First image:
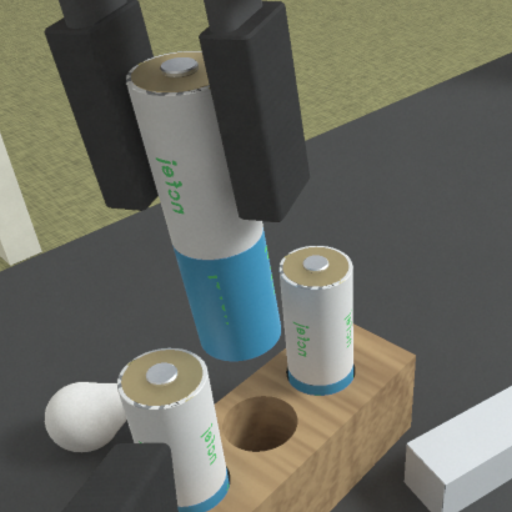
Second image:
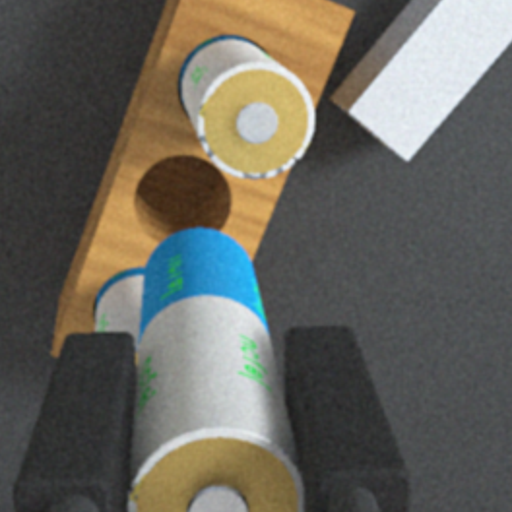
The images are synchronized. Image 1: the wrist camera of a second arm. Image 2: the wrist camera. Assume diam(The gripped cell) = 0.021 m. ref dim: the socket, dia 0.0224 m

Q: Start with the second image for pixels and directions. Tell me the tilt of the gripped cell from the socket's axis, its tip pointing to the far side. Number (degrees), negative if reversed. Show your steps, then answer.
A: If it were straight, the gripped cell would be seen about 21° from end-on
It's seen about 22° from end-on
Its back end leans 22 - 21 = 1° to the far side, so its tip points to the near side
Answer: -1

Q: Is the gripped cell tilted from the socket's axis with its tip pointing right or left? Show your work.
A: Tip at (198, 279)
50 mm back along its center line: (210, 418)
If it were straight, that would be at (231, 408)
The difference has a component of 22.6 px left
At about 7.3 px/mm, that's 22.6 / 7.3 = 3.1 mm
Its back end leans asin(3.1 / 50) = 4° that way, so its tip points right
Answer: Right

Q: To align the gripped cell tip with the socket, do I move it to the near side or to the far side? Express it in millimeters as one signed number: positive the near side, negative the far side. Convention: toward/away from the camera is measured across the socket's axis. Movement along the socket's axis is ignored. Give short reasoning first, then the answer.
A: The second image: tip at (198, 279), socket at (183, 202)
The first image: tip at (241, 334), socket at (260, 422)
Let g be the gap along the axis, d the offset away from the second image's camera, and s the offset to the right in the second image
s ≈ -0.9 mm
In the second image it looks 14.9 mm out along the axis: 0.28 g + 0.96 d + 0.01 s = 14.9
In the first image it looks 23.6 mm out along the axis: 0.67 g - 0.72 d - 0.18 s = 23.6
Solving: g = 39.3 mm, d = 4.1 mm
Answer: +4.1
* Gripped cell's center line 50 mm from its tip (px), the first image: (201, 162)
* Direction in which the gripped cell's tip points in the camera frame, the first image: [0.02, 0.72, 0.69]
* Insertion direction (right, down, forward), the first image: [-0.04, 0.73, 0.68]
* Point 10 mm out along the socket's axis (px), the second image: (186, 215)
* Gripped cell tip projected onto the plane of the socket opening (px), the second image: (183, 219)
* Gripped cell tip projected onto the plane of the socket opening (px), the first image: (255, 432)

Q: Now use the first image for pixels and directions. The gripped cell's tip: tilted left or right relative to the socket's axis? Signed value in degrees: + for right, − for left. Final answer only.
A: +4

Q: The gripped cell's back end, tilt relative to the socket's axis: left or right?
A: Left
